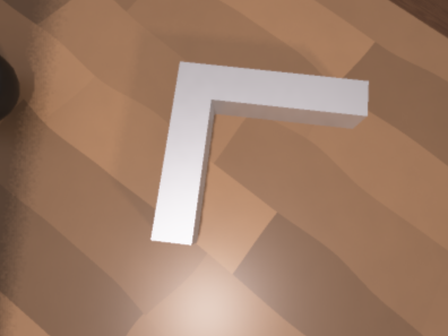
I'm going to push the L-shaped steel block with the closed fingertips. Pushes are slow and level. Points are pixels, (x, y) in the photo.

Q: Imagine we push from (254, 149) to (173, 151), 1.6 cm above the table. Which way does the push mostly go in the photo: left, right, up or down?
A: left

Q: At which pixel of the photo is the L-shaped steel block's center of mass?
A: (235, 126)

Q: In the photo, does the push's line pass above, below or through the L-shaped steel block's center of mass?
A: Below it

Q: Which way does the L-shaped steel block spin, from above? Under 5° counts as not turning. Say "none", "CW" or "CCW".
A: CW
